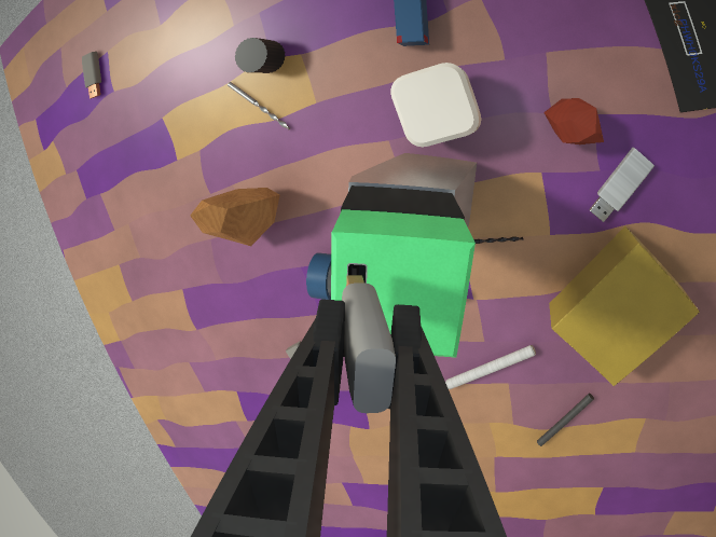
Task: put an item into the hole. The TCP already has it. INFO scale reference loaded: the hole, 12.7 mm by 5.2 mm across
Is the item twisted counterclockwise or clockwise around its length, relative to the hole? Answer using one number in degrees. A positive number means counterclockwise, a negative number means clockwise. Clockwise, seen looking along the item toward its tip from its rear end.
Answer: -1
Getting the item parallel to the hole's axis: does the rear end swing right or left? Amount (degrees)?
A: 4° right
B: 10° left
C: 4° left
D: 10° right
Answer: B
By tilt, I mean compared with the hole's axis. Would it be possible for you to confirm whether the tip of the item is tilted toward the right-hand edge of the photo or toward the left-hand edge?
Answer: It is tilted toward the left-hand edge.
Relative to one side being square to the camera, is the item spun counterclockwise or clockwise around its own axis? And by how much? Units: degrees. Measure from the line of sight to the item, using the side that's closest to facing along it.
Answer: 14° clockwise
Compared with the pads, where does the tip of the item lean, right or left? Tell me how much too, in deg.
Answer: 9° left
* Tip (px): [353, 294]
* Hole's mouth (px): [356, 284]
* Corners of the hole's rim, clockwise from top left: [348, 264], [366, 265], [364, 303], [347, 302]
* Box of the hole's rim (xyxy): [347, 264, 366, 303]
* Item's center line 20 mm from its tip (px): [361, 327]
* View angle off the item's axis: 26°
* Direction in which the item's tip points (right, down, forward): [-0.12, -0.59, 0.80]
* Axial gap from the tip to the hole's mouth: 7.1 mm
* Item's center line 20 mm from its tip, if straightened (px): [346, 327]
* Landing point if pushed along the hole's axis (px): [355, 284]
